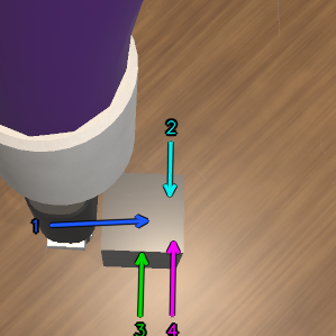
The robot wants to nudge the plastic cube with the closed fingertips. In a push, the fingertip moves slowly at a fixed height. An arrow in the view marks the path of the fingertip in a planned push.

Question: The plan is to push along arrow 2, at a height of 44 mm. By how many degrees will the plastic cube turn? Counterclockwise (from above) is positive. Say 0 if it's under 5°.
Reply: -15
